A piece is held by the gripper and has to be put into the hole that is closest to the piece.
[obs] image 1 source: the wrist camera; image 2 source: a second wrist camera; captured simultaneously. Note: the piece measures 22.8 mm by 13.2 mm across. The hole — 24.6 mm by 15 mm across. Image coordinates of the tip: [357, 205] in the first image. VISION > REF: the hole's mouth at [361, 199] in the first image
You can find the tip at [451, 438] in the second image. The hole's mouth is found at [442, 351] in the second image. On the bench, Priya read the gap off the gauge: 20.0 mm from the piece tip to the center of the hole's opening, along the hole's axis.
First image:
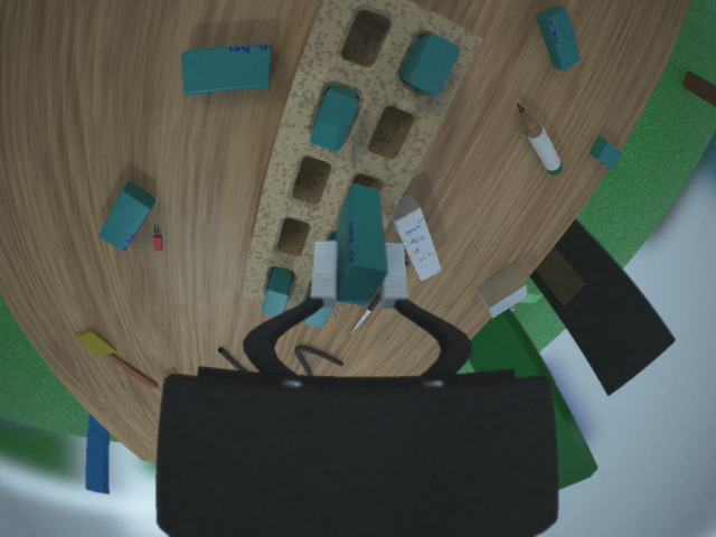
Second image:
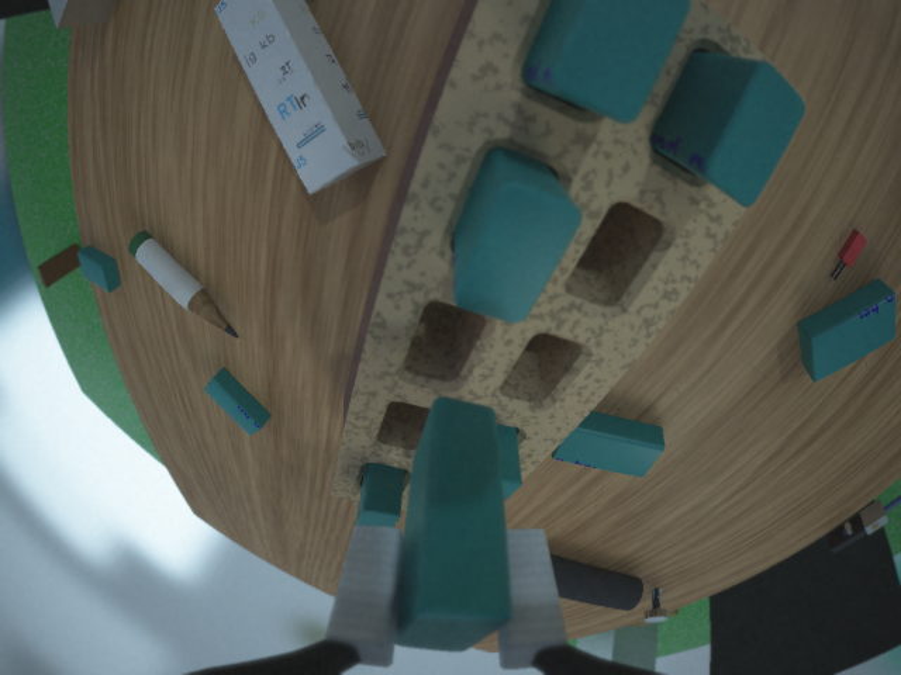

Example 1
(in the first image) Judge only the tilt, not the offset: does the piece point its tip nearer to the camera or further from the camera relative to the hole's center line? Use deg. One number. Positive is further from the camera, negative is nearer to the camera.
-10

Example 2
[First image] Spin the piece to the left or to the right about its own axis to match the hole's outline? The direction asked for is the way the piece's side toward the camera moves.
right

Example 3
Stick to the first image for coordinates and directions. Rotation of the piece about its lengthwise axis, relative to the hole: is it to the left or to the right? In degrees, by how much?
left, 3°

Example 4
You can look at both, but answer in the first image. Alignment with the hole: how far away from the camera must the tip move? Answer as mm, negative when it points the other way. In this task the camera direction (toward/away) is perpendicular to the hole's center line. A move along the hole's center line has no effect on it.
7.5

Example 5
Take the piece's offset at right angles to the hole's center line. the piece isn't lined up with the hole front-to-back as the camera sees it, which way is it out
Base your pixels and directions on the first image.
forward, toward the camera

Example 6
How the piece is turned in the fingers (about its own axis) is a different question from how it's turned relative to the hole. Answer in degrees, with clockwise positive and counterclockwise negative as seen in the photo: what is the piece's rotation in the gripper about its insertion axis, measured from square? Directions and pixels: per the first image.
+15°

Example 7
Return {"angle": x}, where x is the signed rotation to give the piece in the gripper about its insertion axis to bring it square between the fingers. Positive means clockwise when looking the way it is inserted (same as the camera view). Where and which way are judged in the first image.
{"angle": -15}
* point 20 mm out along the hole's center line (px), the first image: [363, 220]
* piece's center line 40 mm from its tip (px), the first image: [359, 280]
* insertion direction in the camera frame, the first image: [-0.02, -0.65, 0.76]
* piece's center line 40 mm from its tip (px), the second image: [446, 617]
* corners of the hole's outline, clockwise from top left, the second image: [427, 303], [491, 321], [454, 390], [399, 376]
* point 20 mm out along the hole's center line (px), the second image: [438, 417]
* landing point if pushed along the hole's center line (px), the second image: [452, 372]
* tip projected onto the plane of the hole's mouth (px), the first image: [357, 186]
